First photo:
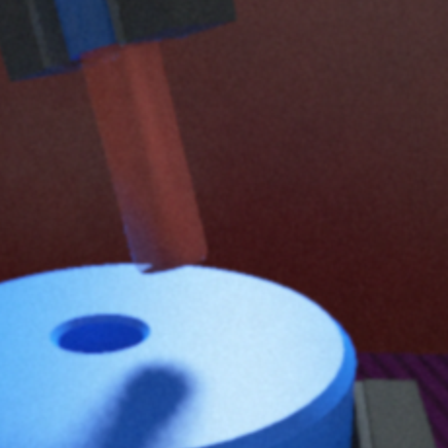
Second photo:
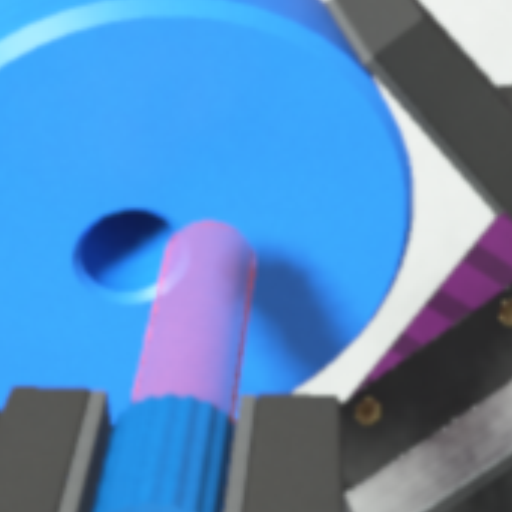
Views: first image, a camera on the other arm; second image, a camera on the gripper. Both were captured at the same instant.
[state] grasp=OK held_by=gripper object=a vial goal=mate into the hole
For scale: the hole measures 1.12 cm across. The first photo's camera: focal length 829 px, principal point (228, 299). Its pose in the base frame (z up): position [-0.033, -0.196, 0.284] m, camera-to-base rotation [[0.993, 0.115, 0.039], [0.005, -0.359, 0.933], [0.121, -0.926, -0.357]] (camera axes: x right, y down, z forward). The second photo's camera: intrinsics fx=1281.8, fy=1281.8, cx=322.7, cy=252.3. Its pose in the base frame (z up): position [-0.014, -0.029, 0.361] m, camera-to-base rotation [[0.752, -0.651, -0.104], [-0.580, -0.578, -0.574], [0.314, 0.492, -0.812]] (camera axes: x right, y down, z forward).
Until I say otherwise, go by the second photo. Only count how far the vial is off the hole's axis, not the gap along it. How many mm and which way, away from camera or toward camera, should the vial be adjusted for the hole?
4.8 mm away from the camera.
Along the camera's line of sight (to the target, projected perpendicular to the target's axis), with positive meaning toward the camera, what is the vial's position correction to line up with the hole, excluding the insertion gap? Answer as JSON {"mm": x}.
{"mm": -4.8}
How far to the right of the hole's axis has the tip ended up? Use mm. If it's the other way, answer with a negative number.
+8.3
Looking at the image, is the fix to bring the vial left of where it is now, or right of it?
The fix is to bring it left.
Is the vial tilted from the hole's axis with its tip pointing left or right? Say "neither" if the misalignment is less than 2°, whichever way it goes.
Right
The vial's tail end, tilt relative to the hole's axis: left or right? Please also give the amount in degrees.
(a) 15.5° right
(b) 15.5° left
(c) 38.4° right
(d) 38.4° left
b
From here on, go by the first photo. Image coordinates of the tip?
(172, 264)
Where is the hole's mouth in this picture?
(100, 332)
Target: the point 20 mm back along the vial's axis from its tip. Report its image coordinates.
(132, 104)
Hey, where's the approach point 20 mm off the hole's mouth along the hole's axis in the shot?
(90, 180)
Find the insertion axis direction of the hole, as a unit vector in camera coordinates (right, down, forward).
[0.00, 0.93, 0.37]
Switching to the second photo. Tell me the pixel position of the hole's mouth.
(132, 256)
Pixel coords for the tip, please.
(211, 254)
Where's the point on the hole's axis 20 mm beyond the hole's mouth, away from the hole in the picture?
(154, 374)
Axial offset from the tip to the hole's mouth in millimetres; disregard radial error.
9.3 mm
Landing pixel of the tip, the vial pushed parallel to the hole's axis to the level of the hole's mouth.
(198, 205)
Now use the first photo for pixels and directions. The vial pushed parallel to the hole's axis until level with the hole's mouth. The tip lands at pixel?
(174, 332)
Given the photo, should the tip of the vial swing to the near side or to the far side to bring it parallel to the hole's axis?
Far side
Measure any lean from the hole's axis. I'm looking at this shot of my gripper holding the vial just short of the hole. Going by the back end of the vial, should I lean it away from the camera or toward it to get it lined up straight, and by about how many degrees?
Toward the camera, 10.0°
